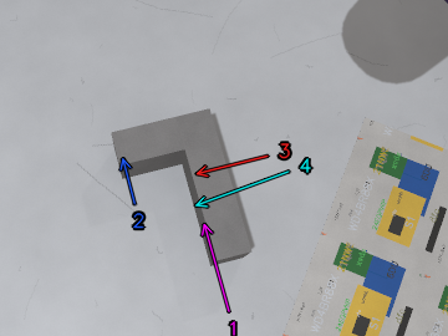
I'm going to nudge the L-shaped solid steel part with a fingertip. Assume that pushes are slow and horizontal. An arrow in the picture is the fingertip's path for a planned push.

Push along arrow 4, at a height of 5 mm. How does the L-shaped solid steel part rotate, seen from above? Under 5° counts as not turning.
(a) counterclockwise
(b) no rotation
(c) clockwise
c
